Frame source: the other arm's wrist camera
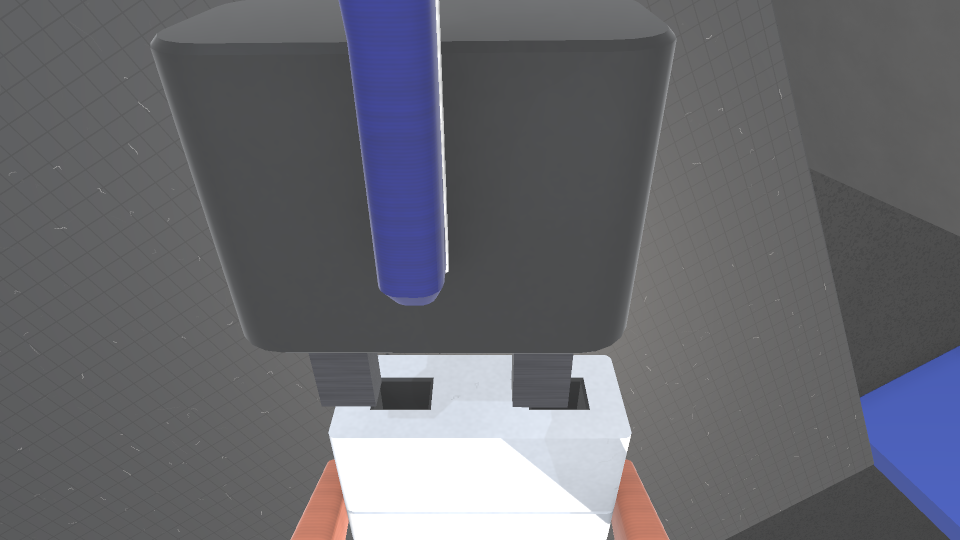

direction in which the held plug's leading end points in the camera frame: [0.01, 0.83, 0.56]
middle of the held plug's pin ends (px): [445, 396]

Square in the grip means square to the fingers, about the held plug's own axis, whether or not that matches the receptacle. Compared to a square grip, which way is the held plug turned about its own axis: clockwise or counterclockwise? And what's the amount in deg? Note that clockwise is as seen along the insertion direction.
0°

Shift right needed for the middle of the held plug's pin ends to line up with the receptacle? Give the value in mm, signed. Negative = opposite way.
4.5

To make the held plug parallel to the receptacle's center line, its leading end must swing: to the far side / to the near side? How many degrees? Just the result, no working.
0°

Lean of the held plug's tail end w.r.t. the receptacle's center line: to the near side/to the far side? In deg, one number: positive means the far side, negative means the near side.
0
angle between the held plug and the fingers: 1°

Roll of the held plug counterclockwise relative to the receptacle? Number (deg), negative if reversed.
-1
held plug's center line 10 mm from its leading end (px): [441, 332]

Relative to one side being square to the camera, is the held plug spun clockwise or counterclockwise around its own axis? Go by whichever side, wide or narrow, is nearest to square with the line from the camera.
clockwise

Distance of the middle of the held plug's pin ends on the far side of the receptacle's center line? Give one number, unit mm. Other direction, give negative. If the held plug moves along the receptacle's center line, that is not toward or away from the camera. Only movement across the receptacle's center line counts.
-9.6

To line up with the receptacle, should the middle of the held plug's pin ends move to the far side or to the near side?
far side
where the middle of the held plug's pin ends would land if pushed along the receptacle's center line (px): [448, 449]
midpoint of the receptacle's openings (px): [479, 393]

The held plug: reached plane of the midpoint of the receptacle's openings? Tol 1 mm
no
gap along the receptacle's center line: 9.8 mm
